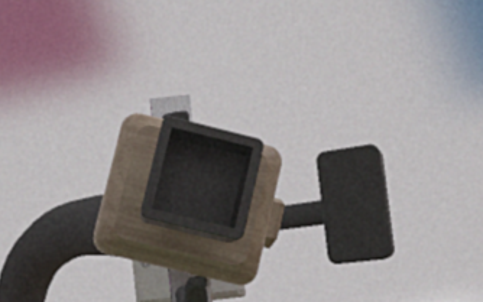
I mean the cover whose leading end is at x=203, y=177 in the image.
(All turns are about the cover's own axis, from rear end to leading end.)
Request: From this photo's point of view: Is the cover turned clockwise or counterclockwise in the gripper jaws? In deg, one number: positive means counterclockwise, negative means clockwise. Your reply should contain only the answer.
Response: -19
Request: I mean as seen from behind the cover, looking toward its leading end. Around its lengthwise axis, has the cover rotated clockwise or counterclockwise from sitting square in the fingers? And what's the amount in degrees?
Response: counterclockwise, 19 degrees
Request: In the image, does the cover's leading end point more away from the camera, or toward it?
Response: toward
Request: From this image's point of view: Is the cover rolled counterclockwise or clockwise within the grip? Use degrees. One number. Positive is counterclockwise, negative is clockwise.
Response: -19
